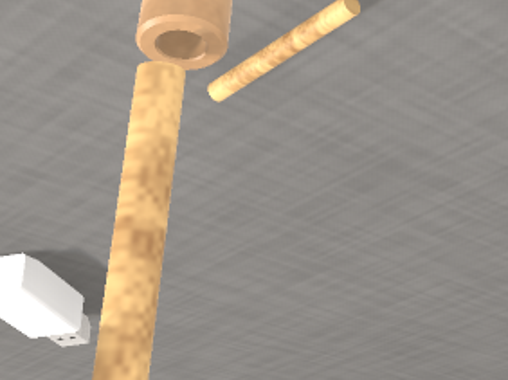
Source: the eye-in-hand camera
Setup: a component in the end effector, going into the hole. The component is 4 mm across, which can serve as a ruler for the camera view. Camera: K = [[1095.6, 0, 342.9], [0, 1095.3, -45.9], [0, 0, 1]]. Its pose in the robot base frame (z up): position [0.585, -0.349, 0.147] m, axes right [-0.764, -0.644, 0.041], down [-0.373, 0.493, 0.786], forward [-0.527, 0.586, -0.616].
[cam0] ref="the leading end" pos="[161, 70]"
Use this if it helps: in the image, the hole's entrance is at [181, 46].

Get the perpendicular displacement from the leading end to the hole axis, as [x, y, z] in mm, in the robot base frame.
[-1.2, -0.6, 0.1]
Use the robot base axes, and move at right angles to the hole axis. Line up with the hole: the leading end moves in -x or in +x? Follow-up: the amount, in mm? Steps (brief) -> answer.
Move right ≈ 1.4 mm, along [-0.88, -0.48, 0.07]
Move away from the camera ≈ 0.1 mm, along [-0.48, 0.88, 0.04]
x: 1.4 × -0.88 + 0.1 × -0.48 = -1.3 mm
Answer: -x, 1.3 mm
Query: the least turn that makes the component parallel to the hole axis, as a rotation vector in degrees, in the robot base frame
[11, 7, -1]
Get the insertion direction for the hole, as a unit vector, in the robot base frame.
[-0.07, 0.00, -1.00]
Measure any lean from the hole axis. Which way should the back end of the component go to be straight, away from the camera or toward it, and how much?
Toward the camera, 13 degrees.
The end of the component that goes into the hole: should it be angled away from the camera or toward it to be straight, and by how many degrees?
Away from the camera, 13°
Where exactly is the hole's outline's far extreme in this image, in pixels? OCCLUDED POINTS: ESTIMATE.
[179, 60]
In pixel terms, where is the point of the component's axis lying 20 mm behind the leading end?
[128, 319]
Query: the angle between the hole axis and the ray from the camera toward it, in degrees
55°
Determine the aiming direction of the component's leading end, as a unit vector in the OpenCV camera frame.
[0.05, -0.88, 0.47]
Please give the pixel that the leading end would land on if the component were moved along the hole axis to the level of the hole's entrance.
[165, 43]
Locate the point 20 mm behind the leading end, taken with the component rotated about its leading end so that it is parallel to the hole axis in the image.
[126, 301]
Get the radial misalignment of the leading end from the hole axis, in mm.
1.4 mm
